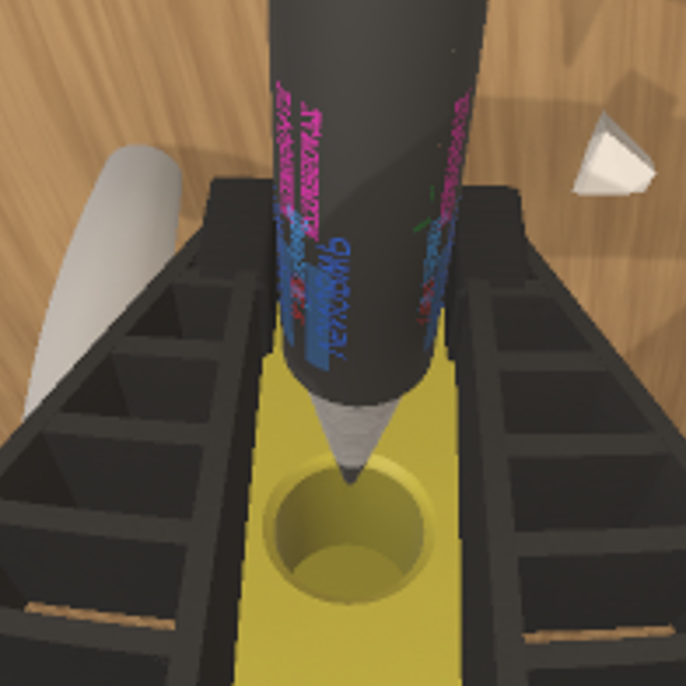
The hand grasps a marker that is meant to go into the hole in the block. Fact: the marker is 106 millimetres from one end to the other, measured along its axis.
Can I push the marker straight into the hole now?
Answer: Yes. It's lined up and straight, so push it straight in.
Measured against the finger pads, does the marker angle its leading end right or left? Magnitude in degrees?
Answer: 0.8 degrees left
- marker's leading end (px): [350, 479]
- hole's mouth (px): [349, 524]
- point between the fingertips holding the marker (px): [364, 219]
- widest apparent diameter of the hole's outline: 151 px
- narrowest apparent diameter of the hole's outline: 133 px
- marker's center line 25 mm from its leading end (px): [355, 394]
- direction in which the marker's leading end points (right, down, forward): [-0.03, 0.73, 0.68]
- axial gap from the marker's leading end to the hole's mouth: 12.4 mm
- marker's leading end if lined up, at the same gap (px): [350, 490]
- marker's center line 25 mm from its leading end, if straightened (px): [352, 390]
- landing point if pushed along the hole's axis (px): [349, 514]
